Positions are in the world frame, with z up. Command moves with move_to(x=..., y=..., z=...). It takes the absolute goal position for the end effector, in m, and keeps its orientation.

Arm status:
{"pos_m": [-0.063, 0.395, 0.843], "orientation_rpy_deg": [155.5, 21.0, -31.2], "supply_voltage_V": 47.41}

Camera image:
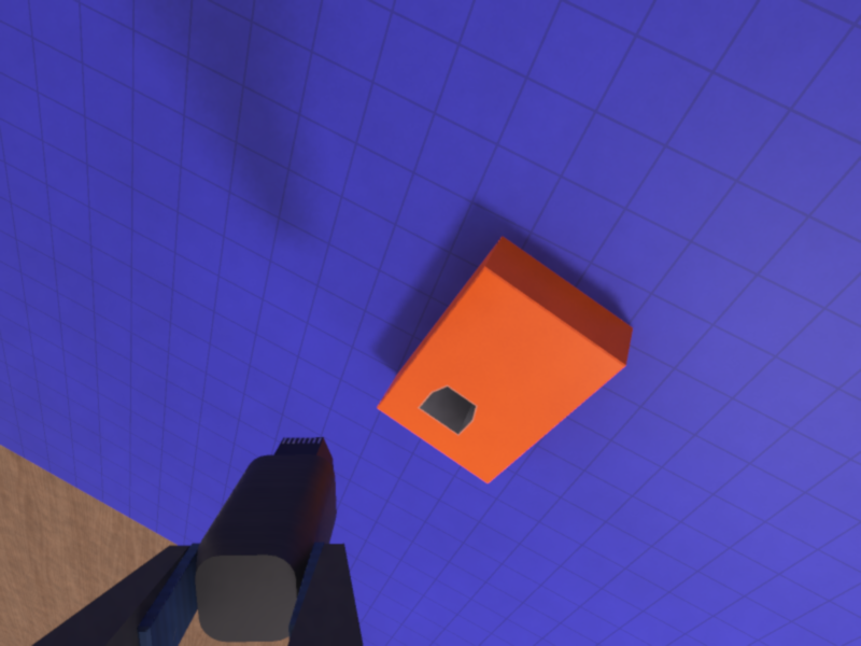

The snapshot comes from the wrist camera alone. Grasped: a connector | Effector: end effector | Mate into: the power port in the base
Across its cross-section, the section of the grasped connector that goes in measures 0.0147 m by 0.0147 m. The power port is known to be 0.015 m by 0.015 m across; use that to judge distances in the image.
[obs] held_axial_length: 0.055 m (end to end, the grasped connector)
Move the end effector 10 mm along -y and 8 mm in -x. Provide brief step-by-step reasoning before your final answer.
Now at [-0.063, 0.395, 0.843]
Move by [-0.008, -0.010, 0.000]
x: -0.063 - 0.008 = -0.071
y: 0.395 - 0.010 = 0.385
z: 0.843 + 0.000 = 0.843
Final answer: move_to(x=-0.071, y=0.385, z=0.843)
